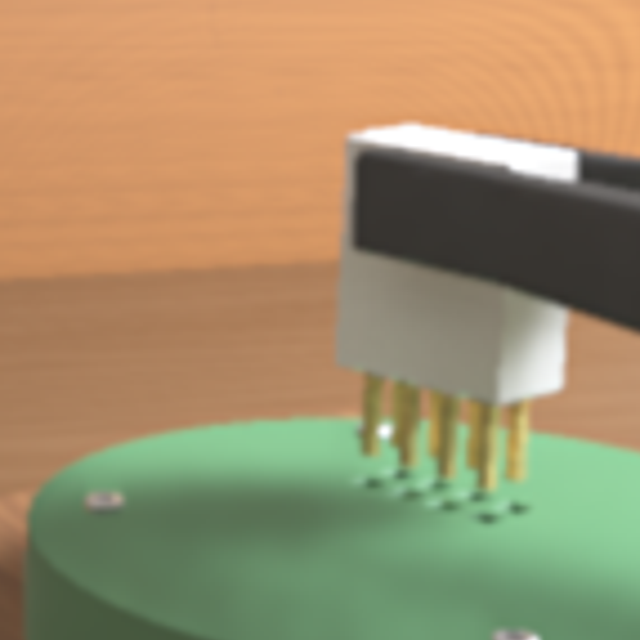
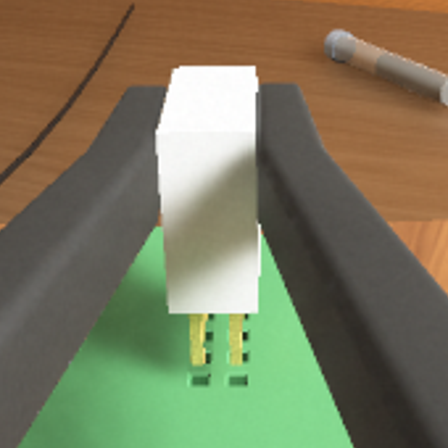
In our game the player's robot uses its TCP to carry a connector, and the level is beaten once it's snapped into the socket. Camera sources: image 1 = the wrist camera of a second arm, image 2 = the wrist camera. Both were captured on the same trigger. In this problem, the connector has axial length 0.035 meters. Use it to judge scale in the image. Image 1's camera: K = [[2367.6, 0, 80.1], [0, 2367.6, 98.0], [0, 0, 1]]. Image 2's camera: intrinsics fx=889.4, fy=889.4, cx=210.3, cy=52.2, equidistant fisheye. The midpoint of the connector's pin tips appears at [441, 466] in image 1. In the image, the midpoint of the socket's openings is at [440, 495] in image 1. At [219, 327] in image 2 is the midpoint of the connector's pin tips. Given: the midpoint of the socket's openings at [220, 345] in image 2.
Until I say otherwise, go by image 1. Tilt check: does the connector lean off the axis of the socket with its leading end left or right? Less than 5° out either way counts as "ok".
ok
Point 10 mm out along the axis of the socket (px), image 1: [445, 403]
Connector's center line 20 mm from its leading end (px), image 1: [451, 283]
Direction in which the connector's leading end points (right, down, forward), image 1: [-0.03, 0.99, 0.13]
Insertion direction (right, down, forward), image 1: [-0.03, 0.99, 0.14]
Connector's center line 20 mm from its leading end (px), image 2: [214, 202]
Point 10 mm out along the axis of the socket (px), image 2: [217, 287]
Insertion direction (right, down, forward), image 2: [0.04, 0.95, 0.31]
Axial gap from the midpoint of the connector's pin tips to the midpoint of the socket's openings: 0.0031 m
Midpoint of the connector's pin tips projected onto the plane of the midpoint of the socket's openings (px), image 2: [220, 345]
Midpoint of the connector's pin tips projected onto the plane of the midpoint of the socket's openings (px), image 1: [439, 494]
